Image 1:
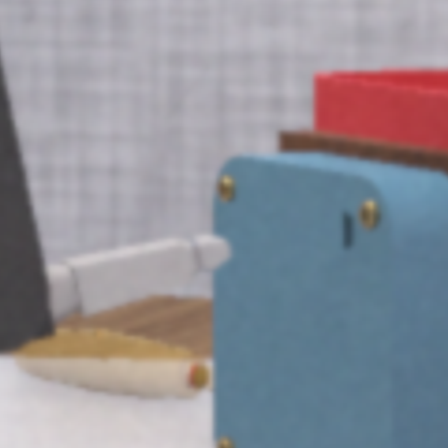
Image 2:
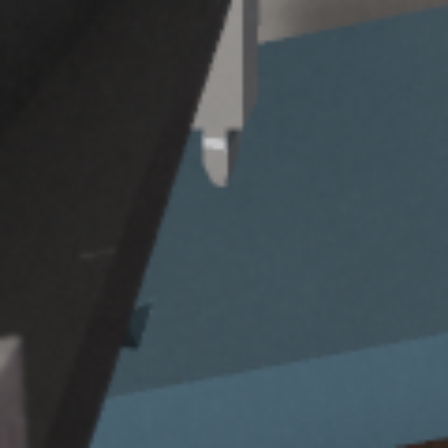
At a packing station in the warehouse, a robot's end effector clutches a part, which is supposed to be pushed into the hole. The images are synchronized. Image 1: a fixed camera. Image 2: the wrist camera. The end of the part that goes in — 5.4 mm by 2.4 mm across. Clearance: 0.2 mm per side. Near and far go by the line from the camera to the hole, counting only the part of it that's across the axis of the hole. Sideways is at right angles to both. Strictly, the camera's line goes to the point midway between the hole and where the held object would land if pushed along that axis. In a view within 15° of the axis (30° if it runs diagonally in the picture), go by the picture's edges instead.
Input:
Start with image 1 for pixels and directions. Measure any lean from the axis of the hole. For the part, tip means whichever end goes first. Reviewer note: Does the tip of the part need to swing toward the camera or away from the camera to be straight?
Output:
The tip needs to swing 14° away from the camera.

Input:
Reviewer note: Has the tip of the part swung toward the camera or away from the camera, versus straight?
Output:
The tip has swung 14° toward the camera.

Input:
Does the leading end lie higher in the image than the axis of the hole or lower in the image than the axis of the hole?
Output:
Lower

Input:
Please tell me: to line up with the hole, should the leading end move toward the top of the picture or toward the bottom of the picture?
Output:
Up

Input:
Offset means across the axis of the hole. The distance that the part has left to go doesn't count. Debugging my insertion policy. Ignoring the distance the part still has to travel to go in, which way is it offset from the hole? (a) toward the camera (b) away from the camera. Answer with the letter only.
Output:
b

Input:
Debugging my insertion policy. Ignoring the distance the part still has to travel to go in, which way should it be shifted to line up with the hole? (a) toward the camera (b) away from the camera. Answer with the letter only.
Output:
a
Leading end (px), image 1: [228, 248]
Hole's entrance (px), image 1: [346, 231]
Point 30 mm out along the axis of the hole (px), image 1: [159, 239]
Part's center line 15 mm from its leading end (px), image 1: [131, 273]
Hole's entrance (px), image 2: [131, 325]
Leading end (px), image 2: [222, 180]
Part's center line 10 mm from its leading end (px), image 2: [218, 83]
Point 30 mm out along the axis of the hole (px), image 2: [26, 83]
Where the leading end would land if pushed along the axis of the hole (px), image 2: [259, 275]
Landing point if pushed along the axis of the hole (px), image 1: [303, 245]
